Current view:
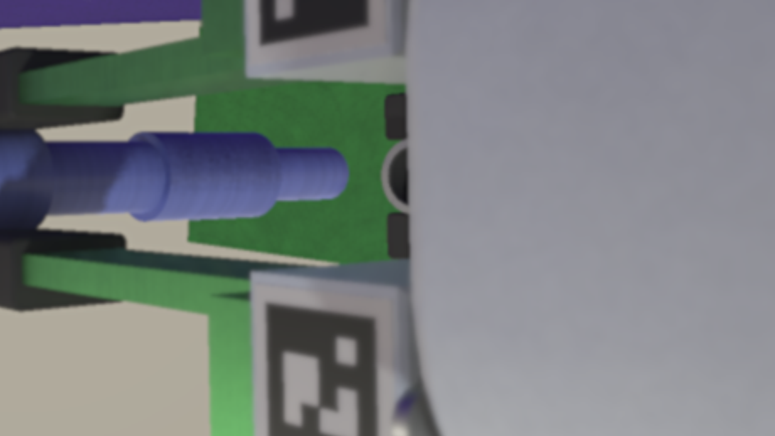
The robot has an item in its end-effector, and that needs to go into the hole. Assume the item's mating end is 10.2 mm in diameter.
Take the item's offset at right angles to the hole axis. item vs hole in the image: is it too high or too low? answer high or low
high
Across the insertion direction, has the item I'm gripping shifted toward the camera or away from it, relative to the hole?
It has shifted away from the camera.
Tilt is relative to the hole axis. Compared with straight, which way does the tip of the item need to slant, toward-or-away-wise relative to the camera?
Away from the camera
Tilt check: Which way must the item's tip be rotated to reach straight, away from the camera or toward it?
The tip must be rotated 3° away from the camera.
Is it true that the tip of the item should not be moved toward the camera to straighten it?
Yes
